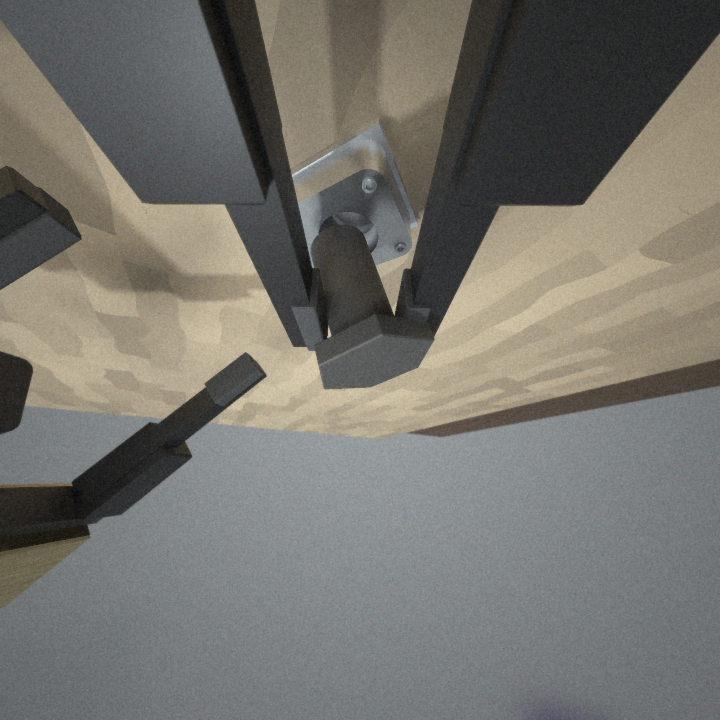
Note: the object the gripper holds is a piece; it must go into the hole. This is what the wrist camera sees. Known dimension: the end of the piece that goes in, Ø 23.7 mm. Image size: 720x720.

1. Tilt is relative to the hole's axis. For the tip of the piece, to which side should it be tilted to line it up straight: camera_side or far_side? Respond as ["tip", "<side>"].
["tip", "camera_side"]
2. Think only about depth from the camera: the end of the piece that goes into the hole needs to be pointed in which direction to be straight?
Toward the camera
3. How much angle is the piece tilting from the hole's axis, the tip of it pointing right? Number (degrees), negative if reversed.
-15
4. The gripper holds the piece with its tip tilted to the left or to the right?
The tip is tilted to the left.
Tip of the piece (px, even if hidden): (337, 245)
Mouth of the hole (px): (348, 238)
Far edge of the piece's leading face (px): (337, 263)
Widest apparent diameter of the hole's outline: 60 px
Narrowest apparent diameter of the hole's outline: 48 px
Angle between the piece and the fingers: 90°
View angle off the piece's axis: 44°
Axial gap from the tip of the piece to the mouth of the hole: 4 mm
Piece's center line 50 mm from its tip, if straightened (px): (331, 353)
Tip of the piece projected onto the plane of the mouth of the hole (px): (338, 238)
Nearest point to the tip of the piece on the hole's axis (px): (348, 246)
